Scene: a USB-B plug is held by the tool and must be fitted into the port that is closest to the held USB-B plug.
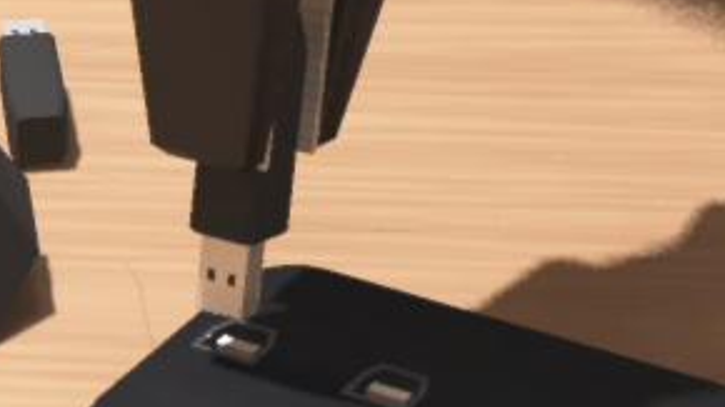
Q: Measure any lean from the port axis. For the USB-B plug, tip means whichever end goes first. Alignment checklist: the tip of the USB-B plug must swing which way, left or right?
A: right
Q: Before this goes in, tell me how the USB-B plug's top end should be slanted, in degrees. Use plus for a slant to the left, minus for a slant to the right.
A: +7°
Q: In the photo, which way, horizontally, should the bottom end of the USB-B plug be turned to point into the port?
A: Right
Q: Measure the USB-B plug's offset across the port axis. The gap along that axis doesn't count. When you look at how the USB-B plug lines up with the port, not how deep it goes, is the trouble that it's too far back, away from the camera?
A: No
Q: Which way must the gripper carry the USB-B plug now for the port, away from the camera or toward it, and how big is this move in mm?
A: Away from the camera, 1.7 mm.
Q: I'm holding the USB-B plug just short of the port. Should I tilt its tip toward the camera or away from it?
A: Away from the camera.
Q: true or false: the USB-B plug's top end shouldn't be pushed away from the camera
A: true
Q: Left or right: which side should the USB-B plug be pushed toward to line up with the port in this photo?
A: right
